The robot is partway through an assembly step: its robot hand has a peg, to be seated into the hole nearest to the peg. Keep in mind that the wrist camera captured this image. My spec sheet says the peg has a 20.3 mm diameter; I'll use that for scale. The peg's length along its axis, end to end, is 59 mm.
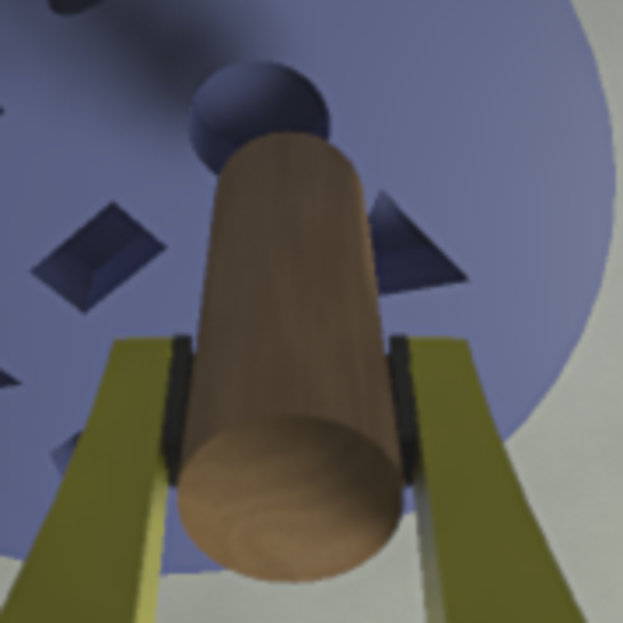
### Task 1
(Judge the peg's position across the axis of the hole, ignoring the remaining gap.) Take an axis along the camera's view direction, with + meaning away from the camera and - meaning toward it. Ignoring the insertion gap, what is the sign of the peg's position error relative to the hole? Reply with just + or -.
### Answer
+
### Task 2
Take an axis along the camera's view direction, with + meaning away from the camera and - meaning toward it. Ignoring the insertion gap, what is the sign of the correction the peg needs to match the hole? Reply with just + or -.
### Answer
-
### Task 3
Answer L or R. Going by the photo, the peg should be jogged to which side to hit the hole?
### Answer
L
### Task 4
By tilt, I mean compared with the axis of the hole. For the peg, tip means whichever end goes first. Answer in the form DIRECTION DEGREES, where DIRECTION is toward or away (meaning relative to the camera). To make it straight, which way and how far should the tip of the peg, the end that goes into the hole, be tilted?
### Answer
toward 5
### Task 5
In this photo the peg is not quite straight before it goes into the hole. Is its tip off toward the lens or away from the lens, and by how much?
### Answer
Away from the lens, 5°
